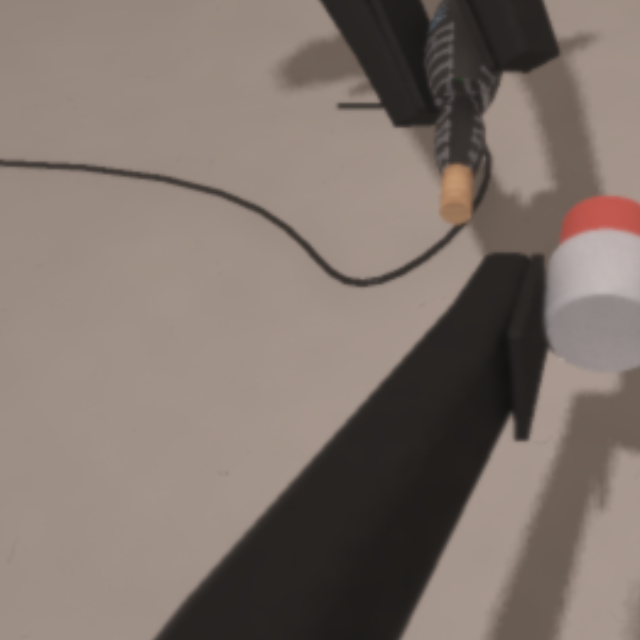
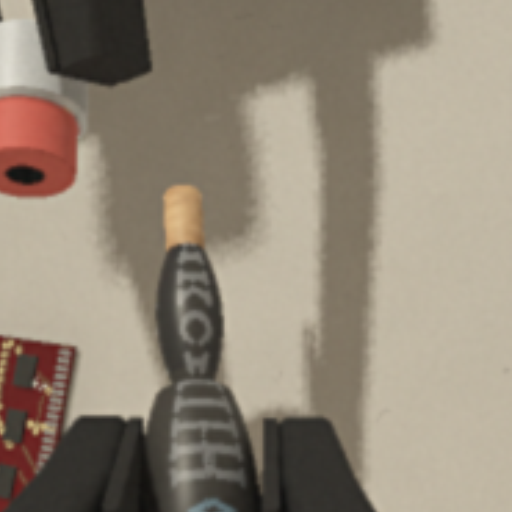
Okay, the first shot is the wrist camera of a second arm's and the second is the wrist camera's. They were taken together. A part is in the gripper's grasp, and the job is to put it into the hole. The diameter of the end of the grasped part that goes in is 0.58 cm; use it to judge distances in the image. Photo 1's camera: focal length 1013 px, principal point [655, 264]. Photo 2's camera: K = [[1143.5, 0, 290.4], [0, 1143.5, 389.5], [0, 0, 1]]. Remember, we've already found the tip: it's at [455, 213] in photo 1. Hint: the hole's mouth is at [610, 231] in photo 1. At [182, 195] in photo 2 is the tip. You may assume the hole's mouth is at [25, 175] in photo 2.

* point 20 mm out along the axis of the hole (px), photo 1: [613, 160]
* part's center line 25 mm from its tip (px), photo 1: [460, 127]
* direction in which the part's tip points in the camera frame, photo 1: [0.09, 0.72, -0.69]
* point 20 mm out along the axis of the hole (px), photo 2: [19, 285]
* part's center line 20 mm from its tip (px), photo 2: [189, 309]
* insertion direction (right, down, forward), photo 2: [-0.03, -0.95, 0.32]
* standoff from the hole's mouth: 10.4 mm
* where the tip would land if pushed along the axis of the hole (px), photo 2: [182, 136]
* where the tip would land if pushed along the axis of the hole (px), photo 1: [447, 252]

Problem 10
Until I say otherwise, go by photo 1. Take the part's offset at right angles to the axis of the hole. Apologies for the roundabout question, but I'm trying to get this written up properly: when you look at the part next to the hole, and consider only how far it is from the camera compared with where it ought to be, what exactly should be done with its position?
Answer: Move it closer to the camera

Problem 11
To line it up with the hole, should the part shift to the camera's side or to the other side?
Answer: the camera's side

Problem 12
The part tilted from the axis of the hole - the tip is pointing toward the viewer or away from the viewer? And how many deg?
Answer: 2° away

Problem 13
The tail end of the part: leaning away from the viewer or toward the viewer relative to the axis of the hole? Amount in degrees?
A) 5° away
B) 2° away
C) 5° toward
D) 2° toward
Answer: D

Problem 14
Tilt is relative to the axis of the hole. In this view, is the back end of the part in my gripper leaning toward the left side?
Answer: Yes

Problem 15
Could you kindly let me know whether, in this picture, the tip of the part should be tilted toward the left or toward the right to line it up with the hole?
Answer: The tip should be tilted toward the left.
